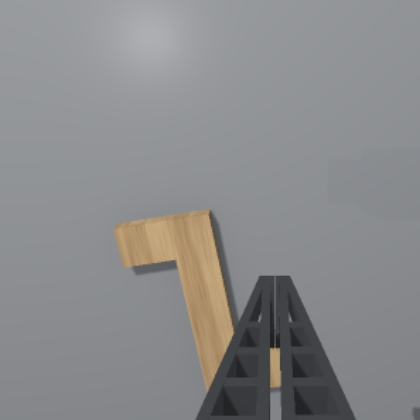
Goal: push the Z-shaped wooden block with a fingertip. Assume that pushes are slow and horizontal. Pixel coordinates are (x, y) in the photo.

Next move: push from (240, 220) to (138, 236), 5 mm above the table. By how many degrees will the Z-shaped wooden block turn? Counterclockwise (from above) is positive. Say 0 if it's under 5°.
30
